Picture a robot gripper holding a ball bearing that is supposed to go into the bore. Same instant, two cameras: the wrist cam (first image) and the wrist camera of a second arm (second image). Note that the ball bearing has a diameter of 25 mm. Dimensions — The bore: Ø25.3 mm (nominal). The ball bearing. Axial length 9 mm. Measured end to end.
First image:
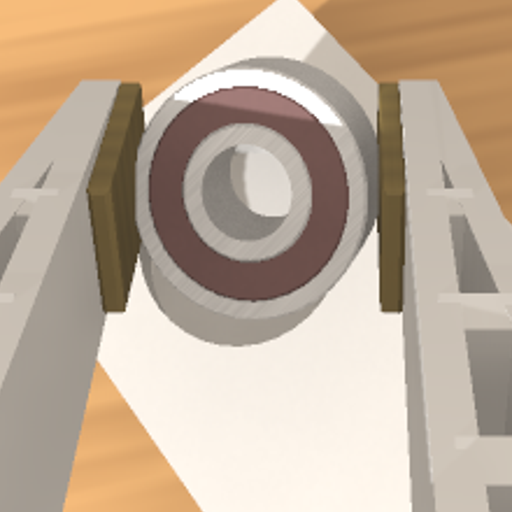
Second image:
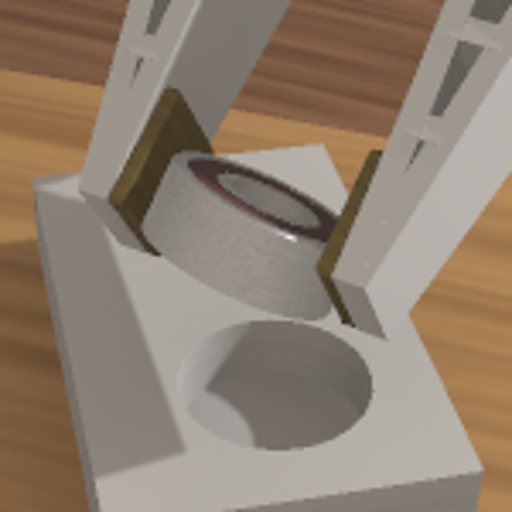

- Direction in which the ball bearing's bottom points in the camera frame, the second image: [-0.38, 0.85, 0.37]
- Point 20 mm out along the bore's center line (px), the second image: [280, 256]
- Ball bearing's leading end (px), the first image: [271, 172]
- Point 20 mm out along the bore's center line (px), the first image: [226, 190]
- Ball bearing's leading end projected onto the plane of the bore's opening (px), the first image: [280, 213]
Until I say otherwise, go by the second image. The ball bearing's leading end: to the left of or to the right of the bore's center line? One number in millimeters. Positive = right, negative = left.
-5
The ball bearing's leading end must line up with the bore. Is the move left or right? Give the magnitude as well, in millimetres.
5 mm right
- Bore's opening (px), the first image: [241, 233]
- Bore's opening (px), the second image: [275, 381]
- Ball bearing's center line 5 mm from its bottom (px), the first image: [258, 182]
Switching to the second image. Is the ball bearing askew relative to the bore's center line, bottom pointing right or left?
Left
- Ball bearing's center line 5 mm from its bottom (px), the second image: [254, 230]
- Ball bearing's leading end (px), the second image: [236, 266]
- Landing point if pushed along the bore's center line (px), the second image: [234, 380]
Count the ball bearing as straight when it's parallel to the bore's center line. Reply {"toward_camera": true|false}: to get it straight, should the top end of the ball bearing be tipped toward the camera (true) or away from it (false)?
{"toward_camera": true}
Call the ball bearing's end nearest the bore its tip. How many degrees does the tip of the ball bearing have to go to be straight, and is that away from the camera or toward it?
19.7°, away from the camera
